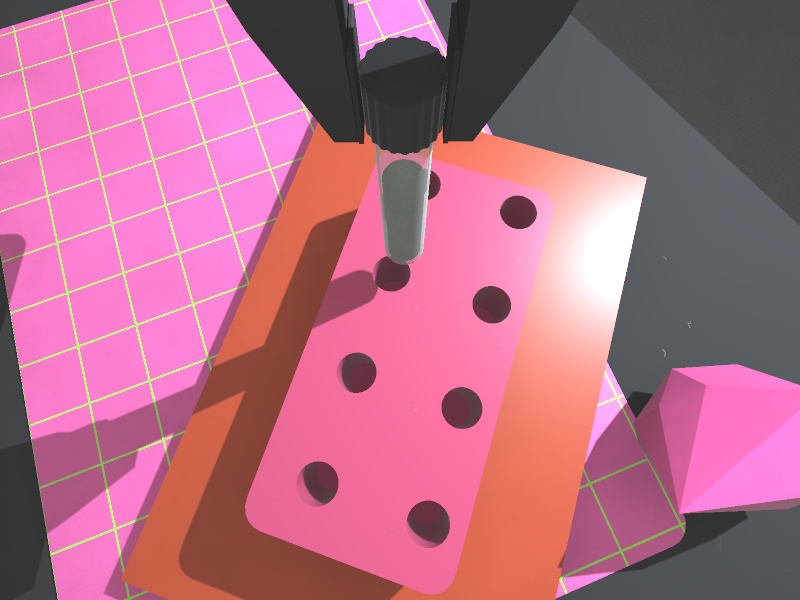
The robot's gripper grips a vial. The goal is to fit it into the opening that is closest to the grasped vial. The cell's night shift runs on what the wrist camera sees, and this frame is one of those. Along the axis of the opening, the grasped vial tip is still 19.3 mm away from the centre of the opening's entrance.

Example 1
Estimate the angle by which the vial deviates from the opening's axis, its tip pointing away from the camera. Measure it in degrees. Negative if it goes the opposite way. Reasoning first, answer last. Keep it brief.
If it were straight, the vial would be seen about 21° from end-on
It's seen about 25° from end-on
Its back end leans 25 - 21 = 4° away from the camera, so its tip points towards the camera
Answer: -4

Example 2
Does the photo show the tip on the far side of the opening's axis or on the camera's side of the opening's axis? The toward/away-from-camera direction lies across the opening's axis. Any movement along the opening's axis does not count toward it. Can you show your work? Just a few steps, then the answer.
Tip at (404, 248), opening at (391, 273)
Gap along the axis ≈ 19.3 mm
Pushed straight in, it lands at (404, 265)
Its miss has a component of 7.1 px away from the camera
Scale that way ≈ 2.36 px/mm
Offset = 7.1 / 2.36 = 3.0 mm
Answer: Far side

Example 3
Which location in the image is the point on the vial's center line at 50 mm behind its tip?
(403, 165)

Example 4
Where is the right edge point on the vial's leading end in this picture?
(421, 247)

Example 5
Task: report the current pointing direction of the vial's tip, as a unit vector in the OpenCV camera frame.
[0.01, 0.31, 0.95]

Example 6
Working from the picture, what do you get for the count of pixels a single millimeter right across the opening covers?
2.5

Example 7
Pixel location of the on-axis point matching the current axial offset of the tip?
(389, 256)

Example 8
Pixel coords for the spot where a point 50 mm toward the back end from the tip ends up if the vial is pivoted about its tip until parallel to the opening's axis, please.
(402, 176)
